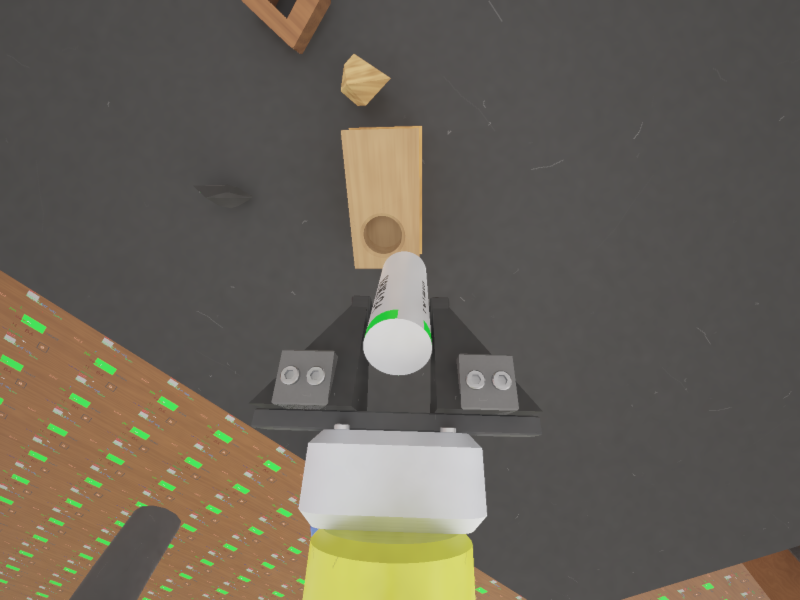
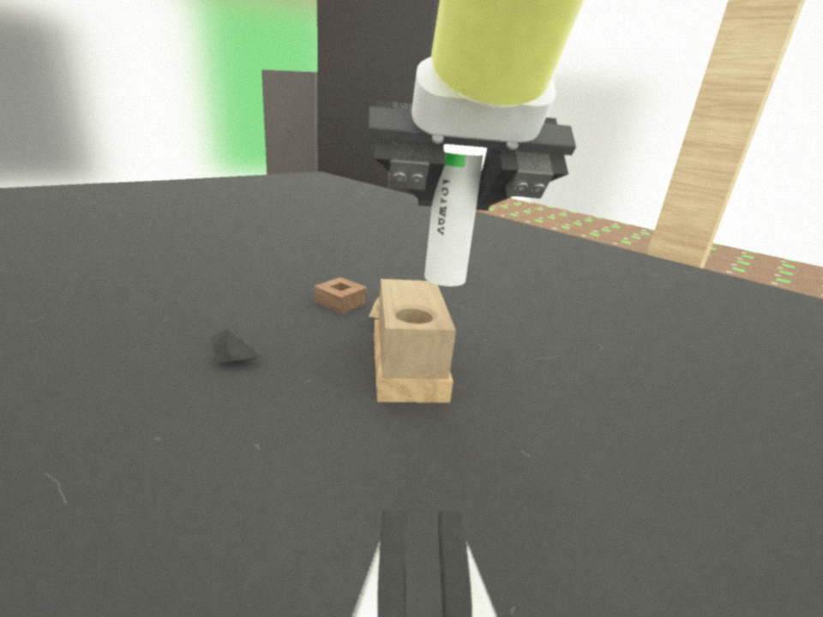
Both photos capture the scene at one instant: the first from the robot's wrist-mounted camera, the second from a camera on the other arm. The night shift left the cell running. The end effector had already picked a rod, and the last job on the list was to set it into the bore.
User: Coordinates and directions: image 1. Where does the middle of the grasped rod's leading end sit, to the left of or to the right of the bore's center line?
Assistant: Right
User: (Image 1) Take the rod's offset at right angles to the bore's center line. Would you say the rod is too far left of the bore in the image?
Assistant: No
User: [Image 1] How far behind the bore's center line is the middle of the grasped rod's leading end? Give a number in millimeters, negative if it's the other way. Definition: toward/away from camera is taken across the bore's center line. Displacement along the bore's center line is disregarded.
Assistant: 8.5
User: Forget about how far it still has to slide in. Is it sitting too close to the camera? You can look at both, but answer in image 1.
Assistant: No
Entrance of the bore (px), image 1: [382, 236]
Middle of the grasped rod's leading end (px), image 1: [404, 272]
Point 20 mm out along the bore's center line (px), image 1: [379, 246]
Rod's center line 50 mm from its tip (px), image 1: [400, 318]
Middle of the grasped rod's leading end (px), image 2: [444, 278]
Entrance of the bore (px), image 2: [414, 313]
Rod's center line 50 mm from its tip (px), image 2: [455, 191]
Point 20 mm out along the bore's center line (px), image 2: [417, 284]
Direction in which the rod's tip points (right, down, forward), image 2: [-0.09, 0.90, 0.42]
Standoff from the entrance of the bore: 29.4 mm
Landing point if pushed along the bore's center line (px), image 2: [439, 323]
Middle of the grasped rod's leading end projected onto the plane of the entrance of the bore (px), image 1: [405, 254]
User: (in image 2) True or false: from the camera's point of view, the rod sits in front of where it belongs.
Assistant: True
